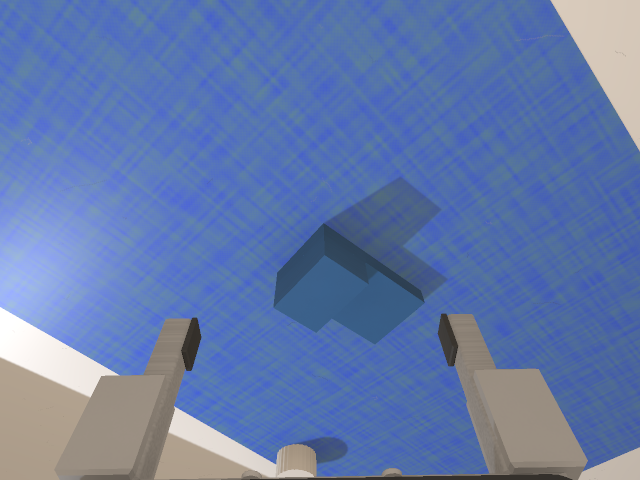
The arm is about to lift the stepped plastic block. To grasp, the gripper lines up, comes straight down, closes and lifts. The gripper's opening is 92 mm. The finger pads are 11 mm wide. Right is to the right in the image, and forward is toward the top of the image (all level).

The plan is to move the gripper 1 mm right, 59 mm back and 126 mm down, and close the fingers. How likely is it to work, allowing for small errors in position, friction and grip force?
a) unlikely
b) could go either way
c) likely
a

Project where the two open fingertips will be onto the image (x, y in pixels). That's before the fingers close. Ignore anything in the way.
(252, 262) and (386, 260)
